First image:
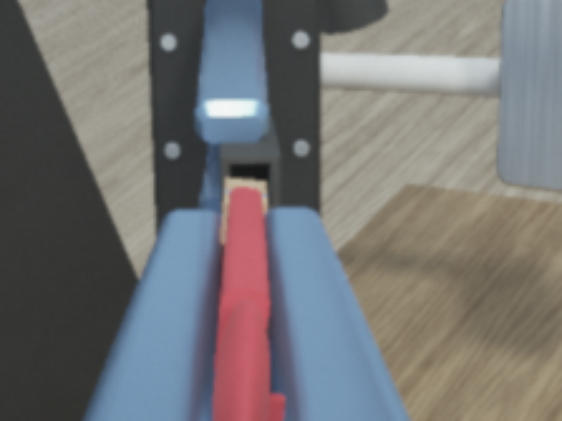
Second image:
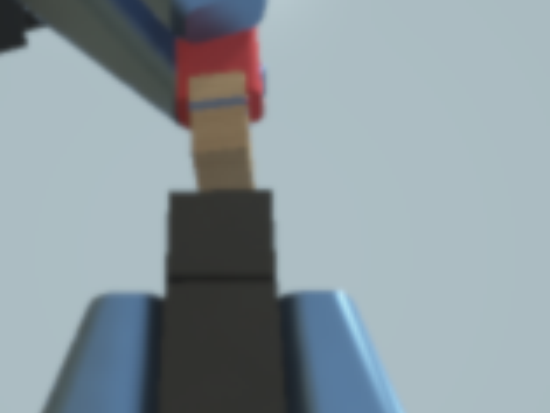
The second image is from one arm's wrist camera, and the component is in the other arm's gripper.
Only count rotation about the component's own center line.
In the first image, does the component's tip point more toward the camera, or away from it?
Away

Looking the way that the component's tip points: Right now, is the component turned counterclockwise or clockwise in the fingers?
Clockwise

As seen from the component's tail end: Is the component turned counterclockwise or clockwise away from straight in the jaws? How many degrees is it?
7° clockwise
